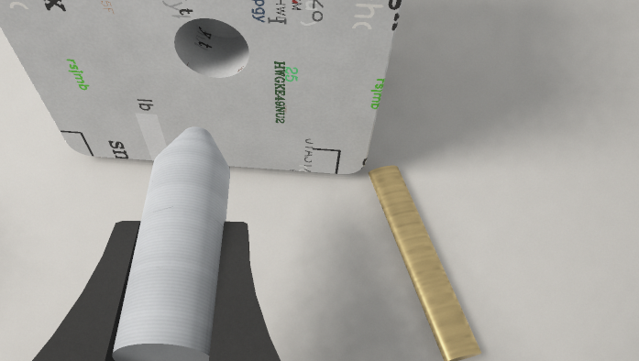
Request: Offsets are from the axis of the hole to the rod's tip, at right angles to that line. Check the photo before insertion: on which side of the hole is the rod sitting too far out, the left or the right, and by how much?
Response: The right, 1.6 mm
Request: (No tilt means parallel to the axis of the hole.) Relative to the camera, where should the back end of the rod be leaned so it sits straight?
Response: Away from the camera
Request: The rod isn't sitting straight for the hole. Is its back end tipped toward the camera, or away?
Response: Toward
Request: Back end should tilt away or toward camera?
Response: away
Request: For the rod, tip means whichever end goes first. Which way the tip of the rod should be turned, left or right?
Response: It should be turned to the right.
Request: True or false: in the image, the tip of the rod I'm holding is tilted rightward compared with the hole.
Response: False
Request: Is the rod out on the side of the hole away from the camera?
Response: Yes
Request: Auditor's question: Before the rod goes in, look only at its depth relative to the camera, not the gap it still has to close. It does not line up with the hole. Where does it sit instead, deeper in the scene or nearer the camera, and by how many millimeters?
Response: Deeper in the scene, 4.4 mm
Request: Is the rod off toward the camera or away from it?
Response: away
